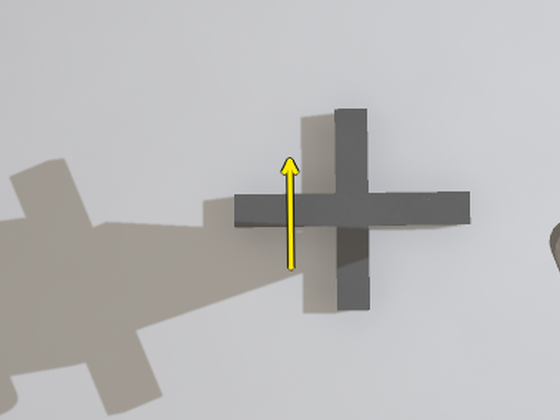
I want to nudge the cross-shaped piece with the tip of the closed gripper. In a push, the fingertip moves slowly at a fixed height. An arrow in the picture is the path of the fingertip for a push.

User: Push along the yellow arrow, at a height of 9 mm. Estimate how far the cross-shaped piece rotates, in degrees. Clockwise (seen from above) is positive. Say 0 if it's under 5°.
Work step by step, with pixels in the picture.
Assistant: The push goes from [291, 267] to [289, 160].
In the picture, it goes mostly up.
The center of mass is at [352, 209].
The push's line passes left of the center of mass.
Pushing up, left of the center of mass, turns it clockwise.
Answer: 34
